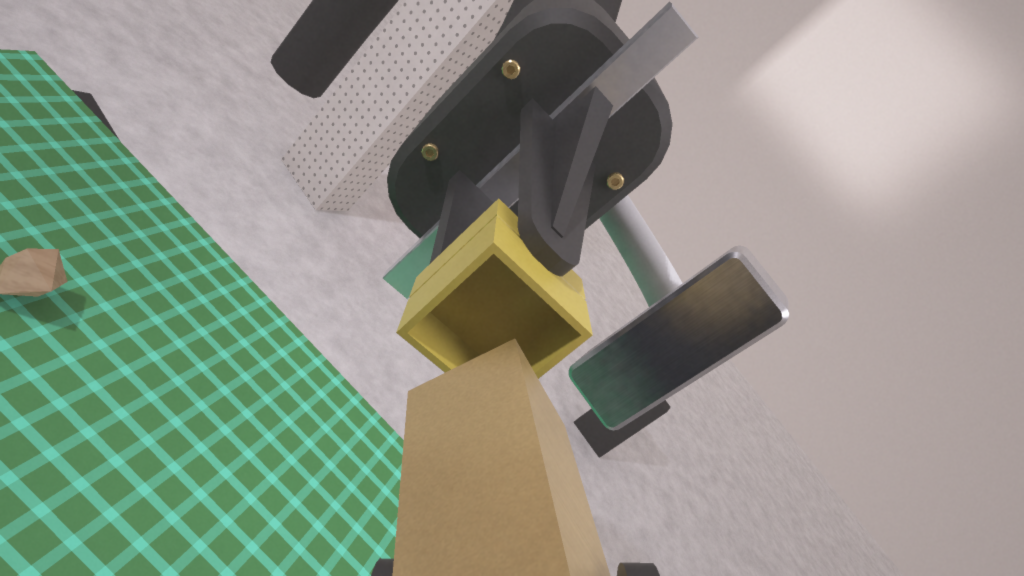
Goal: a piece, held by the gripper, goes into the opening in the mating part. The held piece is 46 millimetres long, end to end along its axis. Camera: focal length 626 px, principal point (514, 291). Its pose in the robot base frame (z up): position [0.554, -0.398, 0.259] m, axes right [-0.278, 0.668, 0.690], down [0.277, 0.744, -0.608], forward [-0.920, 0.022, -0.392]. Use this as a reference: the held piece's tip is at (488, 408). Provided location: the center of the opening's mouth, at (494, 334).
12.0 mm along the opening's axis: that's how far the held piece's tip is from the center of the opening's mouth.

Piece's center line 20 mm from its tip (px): (499, 496)
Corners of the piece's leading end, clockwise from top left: (407, 390), (515, 338), (564, 425), (464, 472)
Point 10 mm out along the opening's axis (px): (491, 365)
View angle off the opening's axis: 30 degrees
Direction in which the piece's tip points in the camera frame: [-0.11, -0.40, 0.91]
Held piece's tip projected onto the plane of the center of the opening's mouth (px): (492, 367)
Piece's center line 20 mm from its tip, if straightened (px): (480, 501)
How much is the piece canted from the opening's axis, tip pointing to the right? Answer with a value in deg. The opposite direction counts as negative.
-7
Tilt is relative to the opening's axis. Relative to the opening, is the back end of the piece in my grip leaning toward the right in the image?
Yes
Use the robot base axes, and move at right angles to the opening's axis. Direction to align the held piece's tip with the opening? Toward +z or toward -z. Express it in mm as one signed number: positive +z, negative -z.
5.2
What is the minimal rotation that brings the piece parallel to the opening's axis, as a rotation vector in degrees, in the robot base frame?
[-2, 6, -4]
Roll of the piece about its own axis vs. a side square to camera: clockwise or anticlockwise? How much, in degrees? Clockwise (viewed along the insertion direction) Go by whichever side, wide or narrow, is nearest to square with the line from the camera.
Anticlockwise, 21 degrees
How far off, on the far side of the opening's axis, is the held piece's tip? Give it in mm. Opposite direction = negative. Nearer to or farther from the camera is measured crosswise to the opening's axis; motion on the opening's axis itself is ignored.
6.8
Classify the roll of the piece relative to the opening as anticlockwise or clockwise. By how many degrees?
Clockwise, 18 degrees
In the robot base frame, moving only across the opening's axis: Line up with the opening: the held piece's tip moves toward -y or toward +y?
-y
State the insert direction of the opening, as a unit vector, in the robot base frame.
[-0.95, -0.30, -0.07]
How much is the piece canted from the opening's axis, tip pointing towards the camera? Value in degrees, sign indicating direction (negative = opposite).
-3
